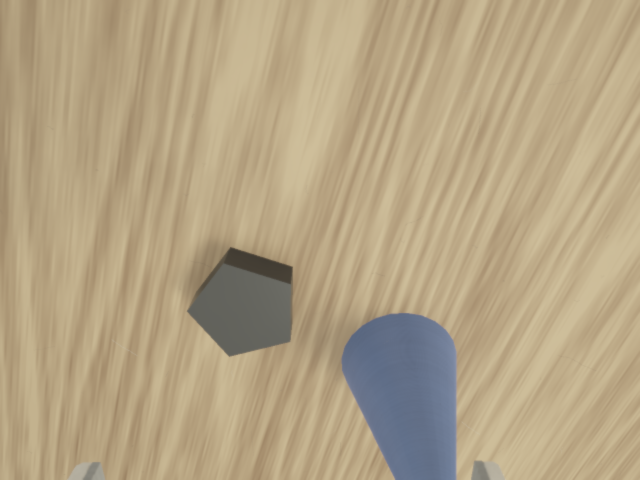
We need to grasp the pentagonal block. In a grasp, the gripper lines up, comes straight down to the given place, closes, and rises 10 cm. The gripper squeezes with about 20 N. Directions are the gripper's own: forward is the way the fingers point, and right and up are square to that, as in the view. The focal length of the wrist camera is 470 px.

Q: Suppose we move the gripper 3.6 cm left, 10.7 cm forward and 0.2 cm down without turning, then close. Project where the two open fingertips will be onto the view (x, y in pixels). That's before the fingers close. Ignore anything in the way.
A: (123, 288) and (334, 287)

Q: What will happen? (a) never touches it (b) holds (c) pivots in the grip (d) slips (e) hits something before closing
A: b
